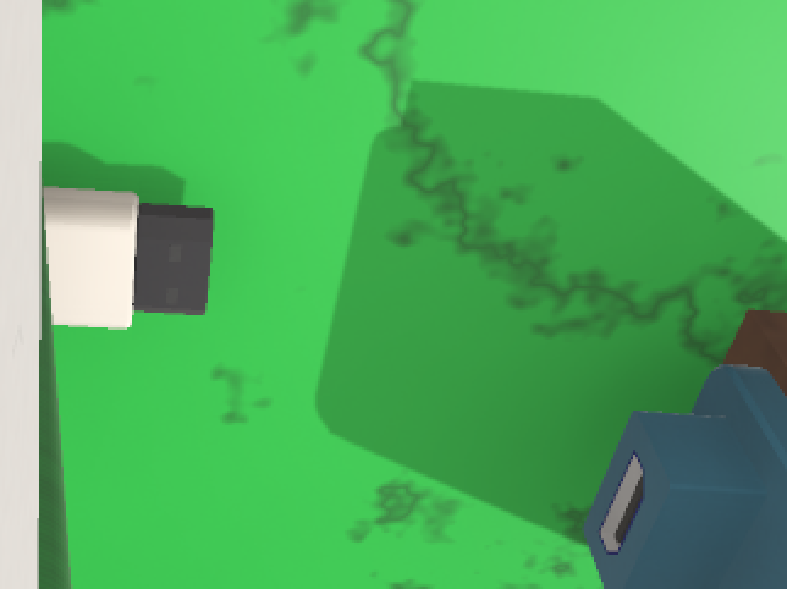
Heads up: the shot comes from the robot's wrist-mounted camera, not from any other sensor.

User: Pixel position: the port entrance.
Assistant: (623, 509)
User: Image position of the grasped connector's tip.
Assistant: (209, 266)
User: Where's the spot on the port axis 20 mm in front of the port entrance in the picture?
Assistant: (466, 497)
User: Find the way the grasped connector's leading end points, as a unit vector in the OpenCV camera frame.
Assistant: [1.00, 0.07, 0.03]
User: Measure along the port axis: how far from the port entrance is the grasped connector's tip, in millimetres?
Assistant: 54.2 mm
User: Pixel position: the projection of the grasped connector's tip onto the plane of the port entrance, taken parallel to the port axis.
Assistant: (642, 303)
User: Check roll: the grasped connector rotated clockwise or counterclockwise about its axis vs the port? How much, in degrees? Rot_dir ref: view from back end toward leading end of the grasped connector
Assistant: Counterclockwise, 3°
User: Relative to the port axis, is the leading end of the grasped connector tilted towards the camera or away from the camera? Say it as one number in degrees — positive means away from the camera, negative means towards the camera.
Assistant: -2
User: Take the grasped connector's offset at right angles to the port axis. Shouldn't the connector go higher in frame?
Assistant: No
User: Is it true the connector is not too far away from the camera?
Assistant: Yes
